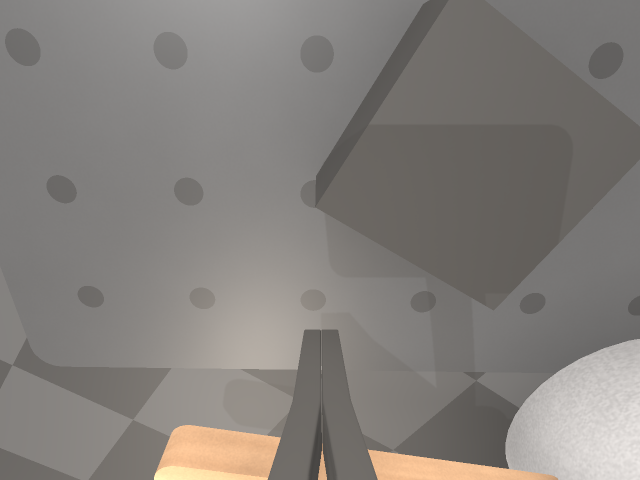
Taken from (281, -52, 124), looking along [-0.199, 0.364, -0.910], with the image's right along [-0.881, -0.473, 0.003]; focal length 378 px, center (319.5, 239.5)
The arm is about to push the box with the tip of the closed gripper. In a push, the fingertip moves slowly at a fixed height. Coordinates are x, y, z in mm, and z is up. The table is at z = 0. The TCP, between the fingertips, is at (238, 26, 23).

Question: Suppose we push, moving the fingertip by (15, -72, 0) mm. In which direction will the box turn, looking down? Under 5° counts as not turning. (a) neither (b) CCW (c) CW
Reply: c

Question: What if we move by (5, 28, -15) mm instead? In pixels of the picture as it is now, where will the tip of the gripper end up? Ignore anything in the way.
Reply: (275, 371)

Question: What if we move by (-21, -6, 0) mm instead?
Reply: (383, 365)
